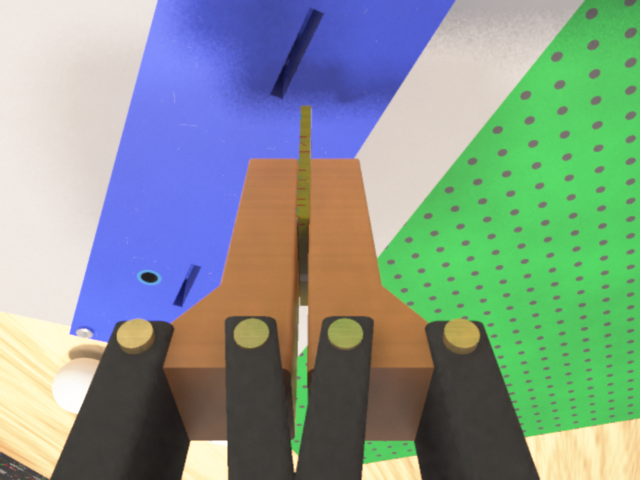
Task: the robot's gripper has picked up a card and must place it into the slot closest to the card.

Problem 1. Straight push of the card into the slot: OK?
Not yet. Twist the card 25° clockwise, as seen from its tail end. Shift the card 3 mm left and 5 mm closer to the camera. Then slide it straight in.
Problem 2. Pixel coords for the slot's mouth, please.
[295, 56]
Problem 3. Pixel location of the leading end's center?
[307, 152]
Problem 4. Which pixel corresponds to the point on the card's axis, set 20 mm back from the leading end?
[305, 218]
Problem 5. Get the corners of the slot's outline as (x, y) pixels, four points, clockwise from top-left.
[310, 7], [324, 13], [282, 99], [270, 94]
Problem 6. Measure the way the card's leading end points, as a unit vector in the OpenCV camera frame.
[0.00, -0.73, 0.68]
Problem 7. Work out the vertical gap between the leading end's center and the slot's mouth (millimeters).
31
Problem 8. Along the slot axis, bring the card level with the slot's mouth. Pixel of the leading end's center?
[307, 74]
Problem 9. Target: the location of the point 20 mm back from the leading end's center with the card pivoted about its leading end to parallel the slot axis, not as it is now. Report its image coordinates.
[307, 218]
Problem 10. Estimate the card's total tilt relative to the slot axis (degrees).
1
